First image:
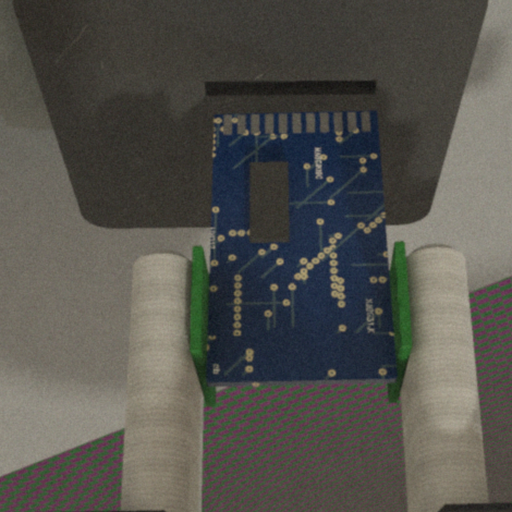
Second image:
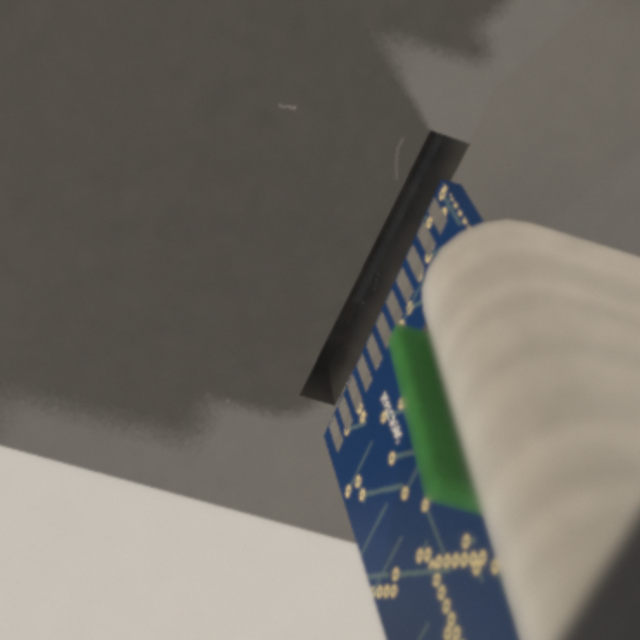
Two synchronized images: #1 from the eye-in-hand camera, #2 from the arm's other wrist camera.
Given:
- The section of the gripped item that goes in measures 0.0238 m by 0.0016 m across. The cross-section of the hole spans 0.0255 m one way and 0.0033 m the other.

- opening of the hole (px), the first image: [290, 88]
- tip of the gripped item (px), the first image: [295, 115]
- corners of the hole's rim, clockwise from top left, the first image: [204, 81], [377, 80], [374, 94], [205, 95]
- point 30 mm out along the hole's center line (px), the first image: [296, 265]
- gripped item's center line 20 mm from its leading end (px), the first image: [298, 227]
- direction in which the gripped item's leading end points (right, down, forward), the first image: [-0.02, -0.87, 0.50]
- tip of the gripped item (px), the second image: [388, 315]
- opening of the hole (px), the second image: [379, 276]
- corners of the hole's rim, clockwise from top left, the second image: [430, 129], [470, 143], [335, 406], [299, 395]
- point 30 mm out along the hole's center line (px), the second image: [448, 513]
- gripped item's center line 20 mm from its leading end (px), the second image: [456, 475]
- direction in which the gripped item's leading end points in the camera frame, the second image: [-0.10, -0.56, 0.83]
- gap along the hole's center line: 0.51 cm
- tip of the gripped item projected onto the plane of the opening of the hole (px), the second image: [378, 283]
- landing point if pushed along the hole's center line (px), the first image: [294, 87]
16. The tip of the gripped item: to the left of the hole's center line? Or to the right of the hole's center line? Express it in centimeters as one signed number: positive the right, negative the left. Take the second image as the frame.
-0.02
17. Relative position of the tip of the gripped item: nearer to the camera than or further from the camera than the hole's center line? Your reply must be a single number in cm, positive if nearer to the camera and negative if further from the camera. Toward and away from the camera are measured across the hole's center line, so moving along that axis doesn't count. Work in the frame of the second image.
-0.06
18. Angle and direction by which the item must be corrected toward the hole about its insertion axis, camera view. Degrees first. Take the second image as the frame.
2° clockwise
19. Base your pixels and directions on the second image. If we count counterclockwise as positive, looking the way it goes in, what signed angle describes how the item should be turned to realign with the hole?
-2°
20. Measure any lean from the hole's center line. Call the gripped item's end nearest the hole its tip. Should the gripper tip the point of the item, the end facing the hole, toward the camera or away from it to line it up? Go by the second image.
Away from it
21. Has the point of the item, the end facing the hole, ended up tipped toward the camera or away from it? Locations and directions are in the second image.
Toward the camera
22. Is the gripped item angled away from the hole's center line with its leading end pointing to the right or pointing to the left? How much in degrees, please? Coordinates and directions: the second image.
4° left
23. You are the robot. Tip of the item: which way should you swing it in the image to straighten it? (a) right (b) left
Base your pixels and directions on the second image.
a
